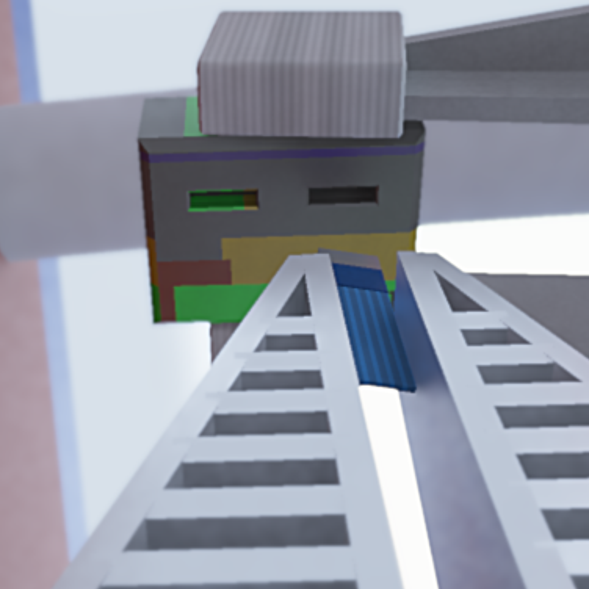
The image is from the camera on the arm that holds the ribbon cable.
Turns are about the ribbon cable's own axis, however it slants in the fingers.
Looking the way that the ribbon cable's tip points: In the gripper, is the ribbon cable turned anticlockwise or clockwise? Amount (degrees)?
clockwise, 10.8 degrees
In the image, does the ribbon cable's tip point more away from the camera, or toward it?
away
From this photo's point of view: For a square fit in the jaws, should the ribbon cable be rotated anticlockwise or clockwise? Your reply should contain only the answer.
anticlockwise
